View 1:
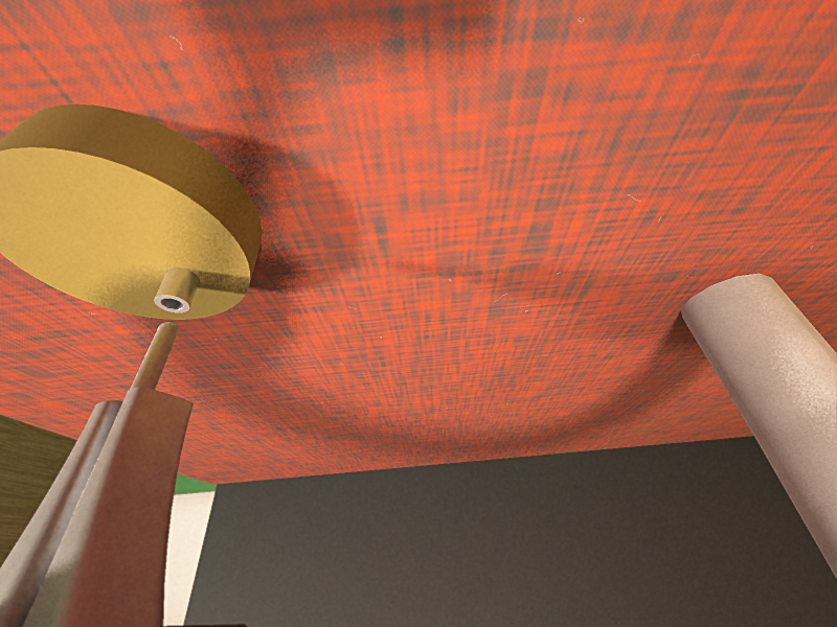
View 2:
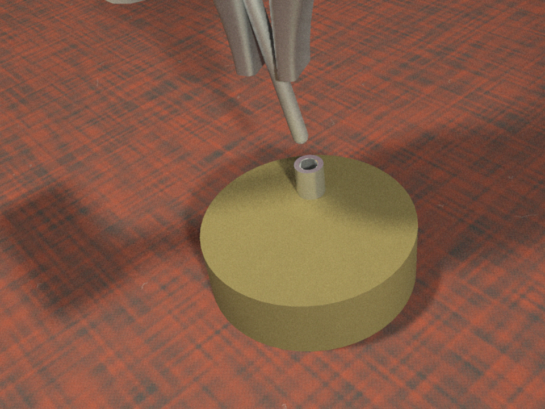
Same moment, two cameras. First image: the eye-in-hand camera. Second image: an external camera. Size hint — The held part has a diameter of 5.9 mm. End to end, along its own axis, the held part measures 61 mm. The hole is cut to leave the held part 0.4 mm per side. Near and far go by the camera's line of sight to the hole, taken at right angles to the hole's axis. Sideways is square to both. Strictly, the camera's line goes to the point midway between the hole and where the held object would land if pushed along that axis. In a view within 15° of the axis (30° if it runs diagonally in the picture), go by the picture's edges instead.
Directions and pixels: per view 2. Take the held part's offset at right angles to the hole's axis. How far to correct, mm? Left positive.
-1.4 mm
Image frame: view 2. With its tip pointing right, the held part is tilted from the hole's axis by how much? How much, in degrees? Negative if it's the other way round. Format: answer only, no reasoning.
10.8
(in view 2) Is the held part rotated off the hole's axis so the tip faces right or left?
Right
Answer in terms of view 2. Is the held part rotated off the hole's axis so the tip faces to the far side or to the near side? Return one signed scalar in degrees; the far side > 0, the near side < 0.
0.3
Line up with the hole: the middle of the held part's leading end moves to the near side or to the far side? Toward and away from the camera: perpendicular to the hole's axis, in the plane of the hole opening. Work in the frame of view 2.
Near side
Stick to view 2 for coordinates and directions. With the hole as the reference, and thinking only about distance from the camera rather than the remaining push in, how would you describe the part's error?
Further from the camera than the target
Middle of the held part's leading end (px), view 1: [170, 324]
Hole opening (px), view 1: [172, 304]
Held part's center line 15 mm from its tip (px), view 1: [156, 357]
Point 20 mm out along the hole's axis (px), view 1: [152, 351]
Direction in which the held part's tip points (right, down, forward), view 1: [-0.18, -0.70, 0.69]
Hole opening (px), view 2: [308, 163]
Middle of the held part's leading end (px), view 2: [302, 141]
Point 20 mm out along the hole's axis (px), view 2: [304, 120]
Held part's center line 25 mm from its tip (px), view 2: [282, 86]
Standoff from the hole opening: 9.0 mm
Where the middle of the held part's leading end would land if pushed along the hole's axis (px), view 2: [304, 161]
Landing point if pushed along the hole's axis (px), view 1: [179, 303]
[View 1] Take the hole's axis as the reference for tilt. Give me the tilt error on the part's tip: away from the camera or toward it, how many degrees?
Away from the camera, 10.7°
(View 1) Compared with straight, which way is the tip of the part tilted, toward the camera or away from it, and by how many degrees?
Away from the camera, 10.7°
